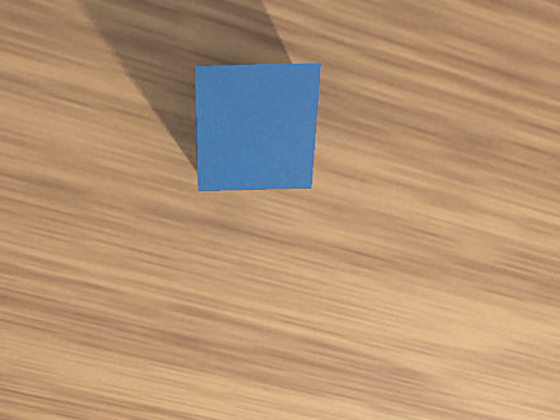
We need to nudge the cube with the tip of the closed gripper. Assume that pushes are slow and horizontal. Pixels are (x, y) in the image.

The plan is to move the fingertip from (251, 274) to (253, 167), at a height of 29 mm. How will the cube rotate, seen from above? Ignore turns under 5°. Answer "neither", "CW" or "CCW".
neither
